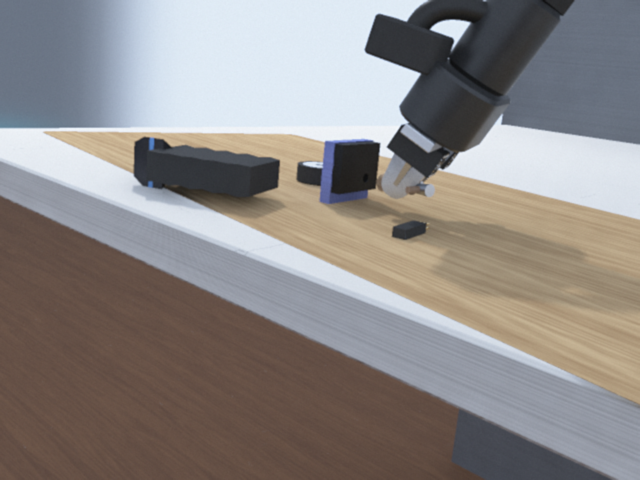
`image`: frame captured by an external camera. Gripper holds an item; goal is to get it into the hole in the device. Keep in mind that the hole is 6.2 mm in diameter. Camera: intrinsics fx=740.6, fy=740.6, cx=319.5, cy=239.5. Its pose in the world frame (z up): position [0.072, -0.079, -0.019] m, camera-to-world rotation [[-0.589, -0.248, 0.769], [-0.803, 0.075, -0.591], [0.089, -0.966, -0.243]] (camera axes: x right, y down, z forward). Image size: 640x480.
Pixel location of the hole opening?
(365, 177)

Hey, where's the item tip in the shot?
(378, 181)

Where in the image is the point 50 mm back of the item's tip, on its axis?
(429, 190)

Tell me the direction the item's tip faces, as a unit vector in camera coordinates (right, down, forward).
[-0.55, -0.17, 0.82]

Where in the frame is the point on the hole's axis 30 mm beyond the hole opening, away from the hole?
(403, 185)

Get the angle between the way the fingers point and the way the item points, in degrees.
61.9 deg

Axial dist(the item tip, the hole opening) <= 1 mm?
No

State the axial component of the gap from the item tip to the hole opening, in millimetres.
12 mm

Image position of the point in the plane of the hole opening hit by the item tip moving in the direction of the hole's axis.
(364, 178)

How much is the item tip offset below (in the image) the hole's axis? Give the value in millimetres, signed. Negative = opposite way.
1

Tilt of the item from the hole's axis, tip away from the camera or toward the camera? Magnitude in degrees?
Away, 18.6 deg

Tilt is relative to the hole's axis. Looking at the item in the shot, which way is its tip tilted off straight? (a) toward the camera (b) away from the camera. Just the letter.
b

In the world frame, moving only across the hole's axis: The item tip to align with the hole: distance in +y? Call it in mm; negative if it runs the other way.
-2

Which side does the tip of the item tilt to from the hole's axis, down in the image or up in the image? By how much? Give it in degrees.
Down, 1.3 deg

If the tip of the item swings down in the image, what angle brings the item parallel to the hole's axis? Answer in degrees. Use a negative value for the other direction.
-1.3

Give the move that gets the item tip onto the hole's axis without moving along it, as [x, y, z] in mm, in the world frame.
[0.5, -1.8, 0.4]

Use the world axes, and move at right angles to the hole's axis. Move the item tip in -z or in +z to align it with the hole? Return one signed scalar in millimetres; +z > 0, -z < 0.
0

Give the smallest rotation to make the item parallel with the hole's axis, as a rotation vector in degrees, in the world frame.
[1, -5, 18]
